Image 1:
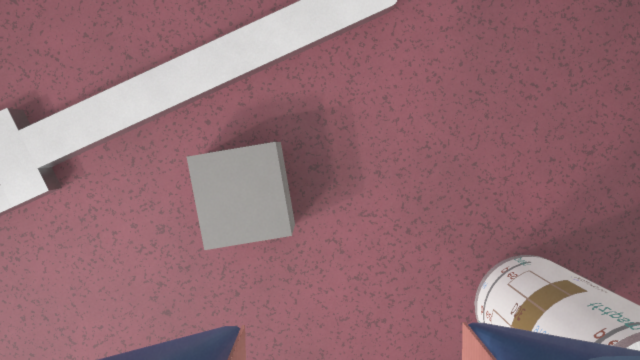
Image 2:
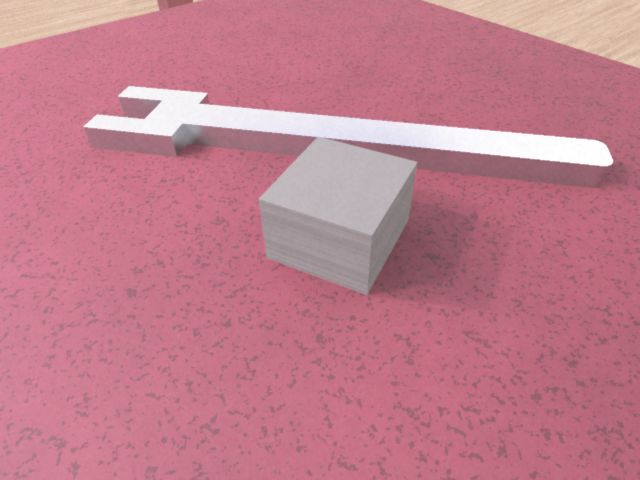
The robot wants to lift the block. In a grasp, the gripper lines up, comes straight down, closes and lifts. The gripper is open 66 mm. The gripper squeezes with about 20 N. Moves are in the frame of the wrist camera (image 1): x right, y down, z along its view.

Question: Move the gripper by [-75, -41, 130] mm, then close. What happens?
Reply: A finger hits the block on the way in.

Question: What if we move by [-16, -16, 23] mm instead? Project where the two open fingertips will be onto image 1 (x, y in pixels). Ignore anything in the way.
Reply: [210, 279] and [395, 277]

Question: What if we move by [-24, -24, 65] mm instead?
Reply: [216, 241] and [362, 239]

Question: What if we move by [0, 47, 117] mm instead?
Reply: [280, 354] and [396, 352]
